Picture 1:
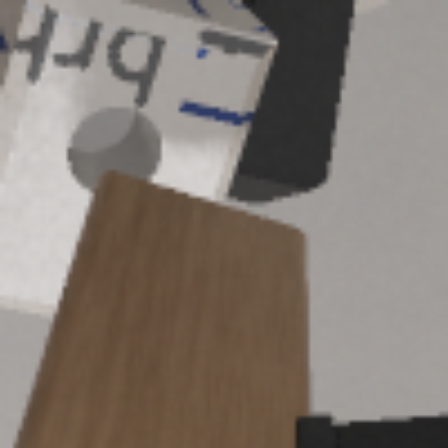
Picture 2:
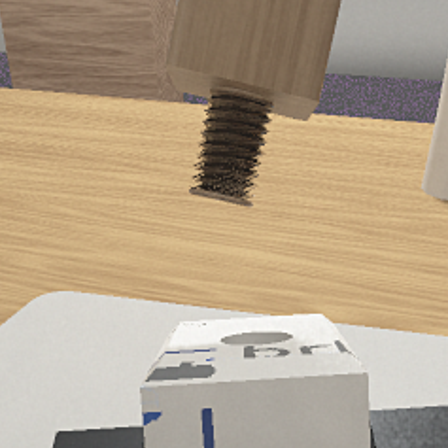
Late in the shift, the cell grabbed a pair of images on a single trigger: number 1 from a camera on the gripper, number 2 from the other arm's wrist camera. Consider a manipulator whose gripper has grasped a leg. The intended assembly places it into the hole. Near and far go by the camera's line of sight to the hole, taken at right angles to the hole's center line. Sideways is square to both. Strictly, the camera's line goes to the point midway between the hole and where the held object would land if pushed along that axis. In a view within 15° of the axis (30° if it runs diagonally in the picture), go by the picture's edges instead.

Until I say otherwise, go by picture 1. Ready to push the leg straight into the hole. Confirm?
No. Swing the leg's back end 12° right and 10° away from the camera, pivoting on its tip. Move the leg 1.6 mm left and 4.1 mm toward the camera. Then guide it straight in.
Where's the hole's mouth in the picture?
(115, 152)
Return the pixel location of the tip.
(182, 242)
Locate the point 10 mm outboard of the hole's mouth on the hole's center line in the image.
(131, 183)
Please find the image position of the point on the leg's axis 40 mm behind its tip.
(157, 405)
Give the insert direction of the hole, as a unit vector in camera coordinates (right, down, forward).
[-0.21, -0.37, 0.90]
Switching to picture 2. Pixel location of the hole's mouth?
(256, 338)
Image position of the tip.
(220, 200)
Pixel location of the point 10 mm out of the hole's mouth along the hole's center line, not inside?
(252, 271)
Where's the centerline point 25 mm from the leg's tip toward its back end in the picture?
(256, 28)
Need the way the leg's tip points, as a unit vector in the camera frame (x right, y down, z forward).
[-0.22, 0.97, 0.12]
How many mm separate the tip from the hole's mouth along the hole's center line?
20.5 mm
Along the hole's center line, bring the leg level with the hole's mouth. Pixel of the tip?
(229, 337)
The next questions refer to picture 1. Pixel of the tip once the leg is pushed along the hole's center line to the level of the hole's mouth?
(143, 174)
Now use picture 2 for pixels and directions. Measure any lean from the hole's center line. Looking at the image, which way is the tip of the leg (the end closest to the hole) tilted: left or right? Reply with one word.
left
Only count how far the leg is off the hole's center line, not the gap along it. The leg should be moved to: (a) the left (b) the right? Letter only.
b
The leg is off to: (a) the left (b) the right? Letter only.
a
